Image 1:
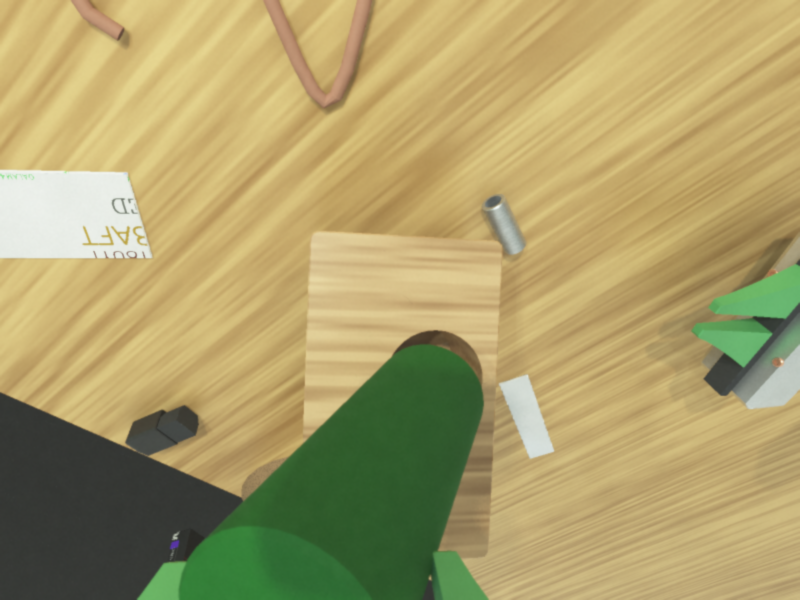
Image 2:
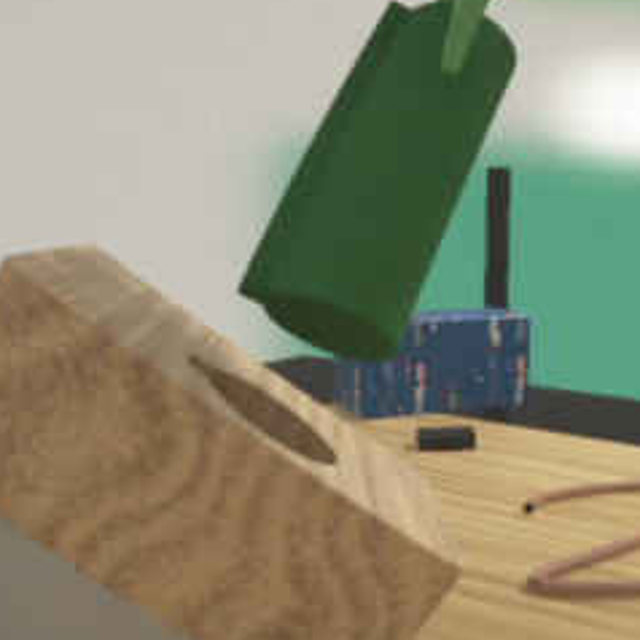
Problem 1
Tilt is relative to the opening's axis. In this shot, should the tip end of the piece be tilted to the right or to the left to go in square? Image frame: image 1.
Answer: It should be tilted to the left.
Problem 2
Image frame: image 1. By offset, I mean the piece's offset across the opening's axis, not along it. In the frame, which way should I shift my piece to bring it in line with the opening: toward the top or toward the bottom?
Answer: top
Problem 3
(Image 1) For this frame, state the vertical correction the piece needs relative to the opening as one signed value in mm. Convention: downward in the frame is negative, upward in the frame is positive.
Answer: +0.7 mm
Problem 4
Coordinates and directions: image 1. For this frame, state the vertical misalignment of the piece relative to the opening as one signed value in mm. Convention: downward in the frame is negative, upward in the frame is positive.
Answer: -0.7 mm
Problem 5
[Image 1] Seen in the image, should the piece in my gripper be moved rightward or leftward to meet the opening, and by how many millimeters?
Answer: Rightward, 7.7 mm
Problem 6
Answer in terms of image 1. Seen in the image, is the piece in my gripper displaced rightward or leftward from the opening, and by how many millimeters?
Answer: Leftward, 7.7 mm
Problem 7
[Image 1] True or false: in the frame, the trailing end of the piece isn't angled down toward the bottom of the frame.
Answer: False
